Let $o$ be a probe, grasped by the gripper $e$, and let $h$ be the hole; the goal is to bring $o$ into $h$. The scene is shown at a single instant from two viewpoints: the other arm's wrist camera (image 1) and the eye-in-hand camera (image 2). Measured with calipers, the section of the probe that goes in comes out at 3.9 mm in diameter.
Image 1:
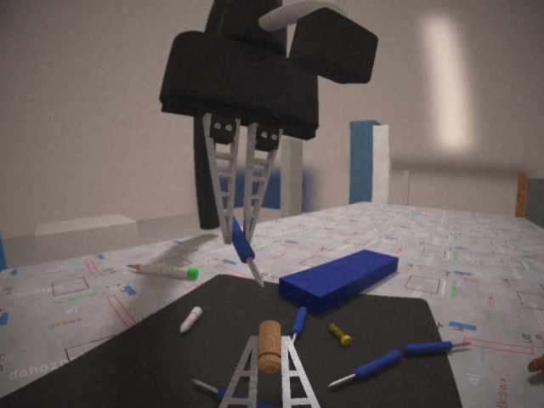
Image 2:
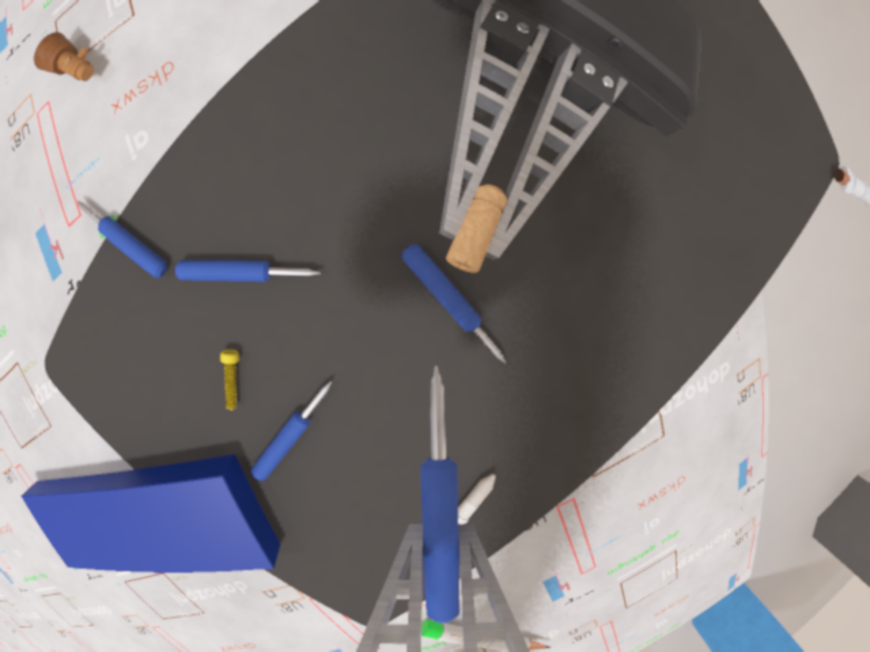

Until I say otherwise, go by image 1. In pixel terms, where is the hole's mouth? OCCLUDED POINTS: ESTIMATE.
(270, 326)

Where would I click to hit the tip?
(263, 287)

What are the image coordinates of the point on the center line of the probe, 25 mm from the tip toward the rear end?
(248, 258)

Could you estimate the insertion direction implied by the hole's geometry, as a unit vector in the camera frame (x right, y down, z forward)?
[0.00, 0.38, -0.92]

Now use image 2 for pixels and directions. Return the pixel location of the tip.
(436, 366)

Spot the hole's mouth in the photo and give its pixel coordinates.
(462, 265)

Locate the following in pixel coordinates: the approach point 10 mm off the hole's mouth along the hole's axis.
(447, 299)

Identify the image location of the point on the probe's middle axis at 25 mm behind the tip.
(438, 461)

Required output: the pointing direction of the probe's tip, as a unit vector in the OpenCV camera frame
[-0.03, -0.99, 0.11]

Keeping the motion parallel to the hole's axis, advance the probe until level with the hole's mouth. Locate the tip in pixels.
(475, 270)

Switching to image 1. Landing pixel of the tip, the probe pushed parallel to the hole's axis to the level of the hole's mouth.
(261, 324)

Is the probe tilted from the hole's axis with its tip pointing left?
No

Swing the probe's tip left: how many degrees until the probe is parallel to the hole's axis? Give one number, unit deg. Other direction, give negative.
+23.1

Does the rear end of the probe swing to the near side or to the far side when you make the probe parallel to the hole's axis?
Far side

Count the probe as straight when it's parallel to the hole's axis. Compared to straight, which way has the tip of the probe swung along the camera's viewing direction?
Away from the camera

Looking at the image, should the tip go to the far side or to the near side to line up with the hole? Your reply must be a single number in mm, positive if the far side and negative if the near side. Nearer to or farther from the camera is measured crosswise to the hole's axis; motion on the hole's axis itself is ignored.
+1

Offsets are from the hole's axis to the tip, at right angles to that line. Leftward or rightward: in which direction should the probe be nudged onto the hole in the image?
Rightward

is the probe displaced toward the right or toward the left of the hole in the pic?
toward the left
